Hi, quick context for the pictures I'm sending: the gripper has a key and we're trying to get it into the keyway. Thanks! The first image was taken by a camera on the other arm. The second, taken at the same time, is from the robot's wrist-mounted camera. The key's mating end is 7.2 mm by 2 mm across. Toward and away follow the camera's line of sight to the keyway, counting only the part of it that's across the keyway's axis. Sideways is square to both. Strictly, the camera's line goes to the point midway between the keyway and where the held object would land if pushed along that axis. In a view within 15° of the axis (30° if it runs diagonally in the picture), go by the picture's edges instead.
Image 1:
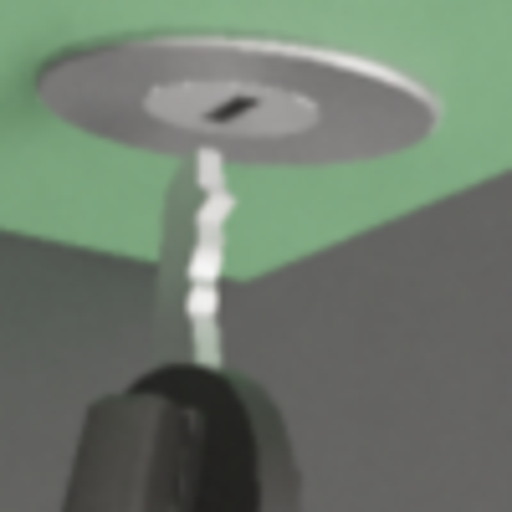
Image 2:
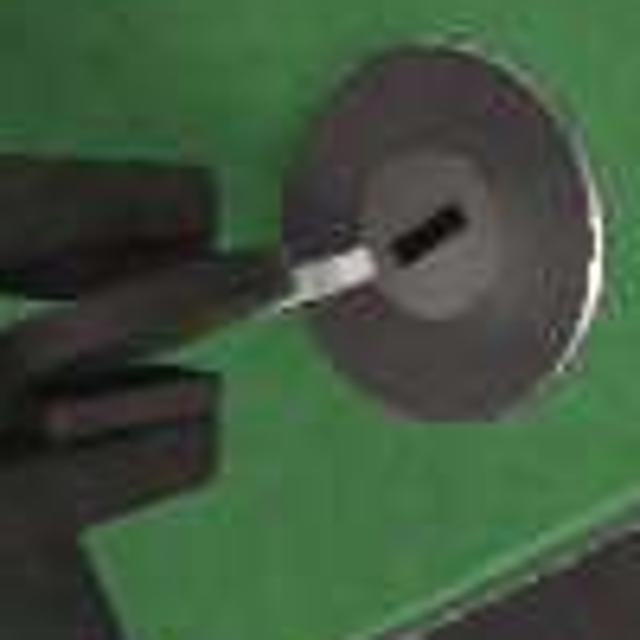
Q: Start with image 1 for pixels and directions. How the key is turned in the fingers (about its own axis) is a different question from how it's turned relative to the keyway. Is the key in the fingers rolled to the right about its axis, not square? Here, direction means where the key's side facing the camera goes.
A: no
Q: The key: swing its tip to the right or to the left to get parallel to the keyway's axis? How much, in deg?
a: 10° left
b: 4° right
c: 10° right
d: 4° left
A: b
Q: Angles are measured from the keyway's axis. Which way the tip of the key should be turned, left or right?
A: It should be turned to the right.
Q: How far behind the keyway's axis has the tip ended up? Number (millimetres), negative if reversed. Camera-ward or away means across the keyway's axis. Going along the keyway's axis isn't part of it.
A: +4.1
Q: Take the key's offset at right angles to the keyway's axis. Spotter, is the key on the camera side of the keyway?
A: No
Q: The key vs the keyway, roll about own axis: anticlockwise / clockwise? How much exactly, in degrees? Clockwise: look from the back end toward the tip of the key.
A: clockwise, 9°
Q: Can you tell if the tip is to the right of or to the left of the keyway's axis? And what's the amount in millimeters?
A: left, 1.7 mm
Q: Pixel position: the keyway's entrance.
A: [230, 109]
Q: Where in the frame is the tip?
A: [201, 154]
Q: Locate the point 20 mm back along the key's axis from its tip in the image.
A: [184, 387]
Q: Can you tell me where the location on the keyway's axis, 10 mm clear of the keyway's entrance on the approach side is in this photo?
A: [213, 225]
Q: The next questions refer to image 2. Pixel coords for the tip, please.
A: [369, 264]
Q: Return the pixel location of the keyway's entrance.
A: [428, 234]
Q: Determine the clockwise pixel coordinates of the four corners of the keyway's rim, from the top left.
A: [389, 244], [456, 198], [469, 224], [402, 270]
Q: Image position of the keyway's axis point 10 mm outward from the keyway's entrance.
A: [351, 247]
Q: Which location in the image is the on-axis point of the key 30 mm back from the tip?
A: [109, 337]
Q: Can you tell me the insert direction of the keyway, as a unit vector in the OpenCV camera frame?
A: [0.59, -0.07, 0.80]
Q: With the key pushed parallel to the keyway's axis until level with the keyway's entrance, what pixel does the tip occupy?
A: [390, 261]
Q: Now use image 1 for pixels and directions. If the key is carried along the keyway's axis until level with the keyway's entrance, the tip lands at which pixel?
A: [206, 123]
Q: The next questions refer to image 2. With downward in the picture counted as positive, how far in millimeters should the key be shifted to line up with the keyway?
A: -1.5 mm
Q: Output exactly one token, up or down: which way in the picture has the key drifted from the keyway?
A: down
